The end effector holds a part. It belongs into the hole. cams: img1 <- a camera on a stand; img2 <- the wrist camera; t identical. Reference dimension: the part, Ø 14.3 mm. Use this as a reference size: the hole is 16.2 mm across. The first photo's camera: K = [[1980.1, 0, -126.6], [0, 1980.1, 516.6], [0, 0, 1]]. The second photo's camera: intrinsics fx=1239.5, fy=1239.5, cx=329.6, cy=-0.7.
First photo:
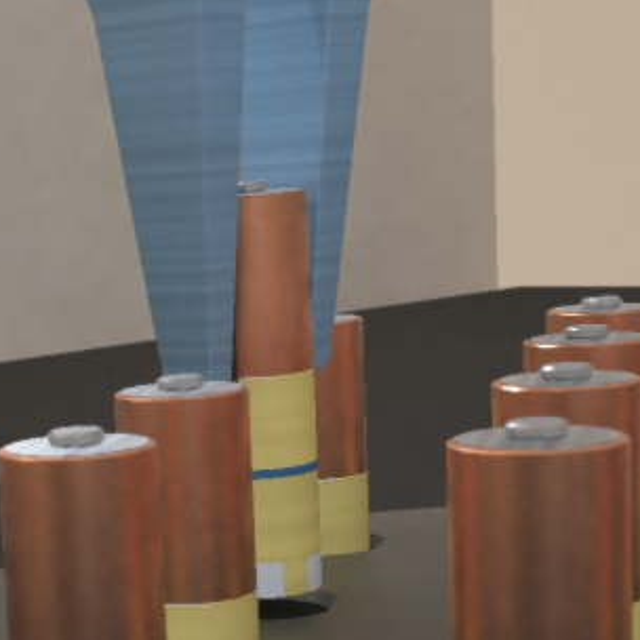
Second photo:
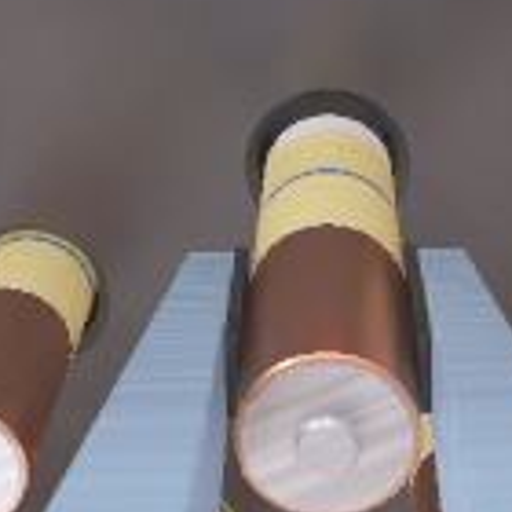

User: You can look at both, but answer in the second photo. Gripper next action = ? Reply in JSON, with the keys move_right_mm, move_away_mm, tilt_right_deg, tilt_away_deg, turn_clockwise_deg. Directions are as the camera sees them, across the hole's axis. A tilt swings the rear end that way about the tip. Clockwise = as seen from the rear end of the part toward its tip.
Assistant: {"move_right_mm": -0.1, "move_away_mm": 0.1, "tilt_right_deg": 0, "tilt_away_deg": 0, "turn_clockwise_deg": 0}
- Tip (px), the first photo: [265, 588]
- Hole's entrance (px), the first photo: [265, 602]
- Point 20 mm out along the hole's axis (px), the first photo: [259, 448]
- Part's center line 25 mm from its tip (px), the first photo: [256, 393]
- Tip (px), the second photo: [328, 173]
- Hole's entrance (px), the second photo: [327, 167]
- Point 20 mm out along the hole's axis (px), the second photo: [328, 246]
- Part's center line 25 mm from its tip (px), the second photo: [327, 279]
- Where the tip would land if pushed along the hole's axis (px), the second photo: [328, 166]
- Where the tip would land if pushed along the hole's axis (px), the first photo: [265, 602]
